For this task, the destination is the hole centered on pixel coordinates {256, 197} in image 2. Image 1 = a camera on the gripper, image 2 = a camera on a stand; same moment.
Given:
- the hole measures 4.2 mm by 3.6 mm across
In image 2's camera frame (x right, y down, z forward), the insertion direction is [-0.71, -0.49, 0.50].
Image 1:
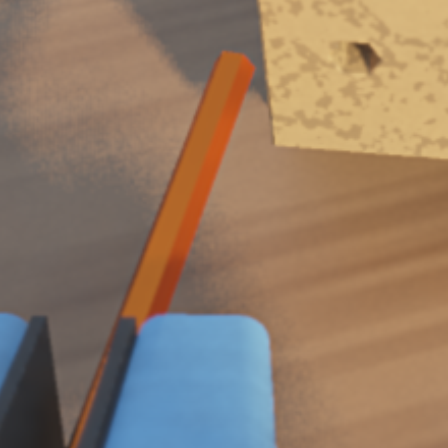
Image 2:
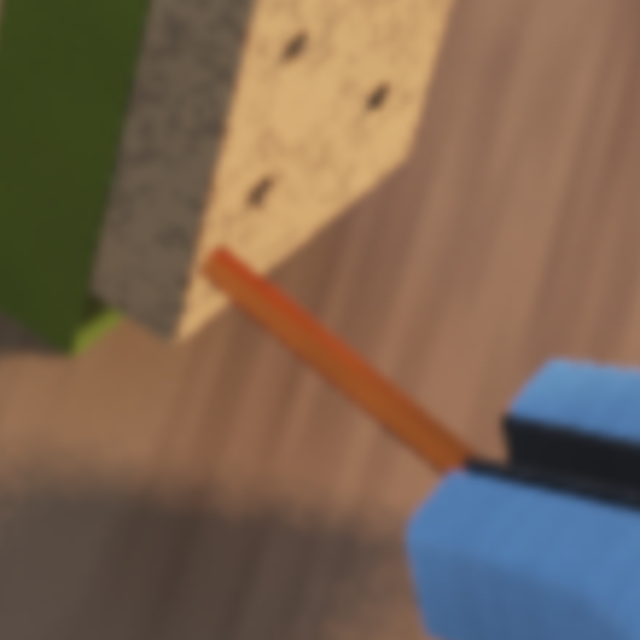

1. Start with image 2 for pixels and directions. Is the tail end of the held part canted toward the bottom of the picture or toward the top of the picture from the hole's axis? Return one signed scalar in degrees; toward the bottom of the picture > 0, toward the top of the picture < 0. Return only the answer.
6
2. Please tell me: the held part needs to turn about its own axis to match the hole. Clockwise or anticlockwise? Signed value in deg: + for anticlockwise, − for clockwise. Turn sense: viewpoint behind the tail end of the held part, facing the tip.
0
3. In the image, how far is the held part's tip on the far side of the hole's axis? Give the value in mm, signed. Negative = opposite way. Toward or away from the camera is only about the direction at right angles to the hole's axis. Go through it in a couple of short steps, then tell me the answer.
Image 2: tip at (211, 259), hole at (256, 197)
Image 1: tip at (235, 62), hole at (355, 59)
Let g be the gap along the axis, d the offset away from image 2's camera, and s the offset downward in image 2
s ≈ 6.1 mm
In image 2 it looks -0.3 mm out along the axis: 0.94 g + 0.33 d = -0.3
In image 1 it looks -9.3 mm across the axis (right is positive): 0.78 d - 0.63 s = -9.3
Solving: g = 2.1 mm, d = -7.0 mm
Answer: -7.0
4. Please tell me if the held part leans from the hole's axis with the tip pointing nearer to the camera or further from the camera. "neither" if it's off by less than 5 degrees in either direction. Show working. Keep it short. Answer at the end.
If it were straight, the held part would be seen about 70° from end-on
It's seen about 68° from end-on
Its tail end leans 70 - 68 = 2° nearer to the camera, so its tip points further from the camera
Answer: neither
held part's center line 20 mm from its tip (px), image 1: (158, 271)
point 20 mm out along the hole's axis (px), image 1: (322, 262)
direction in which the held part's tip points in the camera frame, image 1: [0.19, -0.80, 0.57]
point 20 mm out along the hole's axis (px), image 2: (464, 330)
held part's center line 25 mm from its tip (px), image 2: (452, 458)
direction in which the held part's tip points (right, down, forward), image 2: [-0.63, -0.56, 0.53]
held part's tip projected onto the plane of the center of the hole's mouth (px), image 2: (188, 245)
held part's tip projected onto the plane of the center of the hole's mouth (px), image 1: (240, 42)
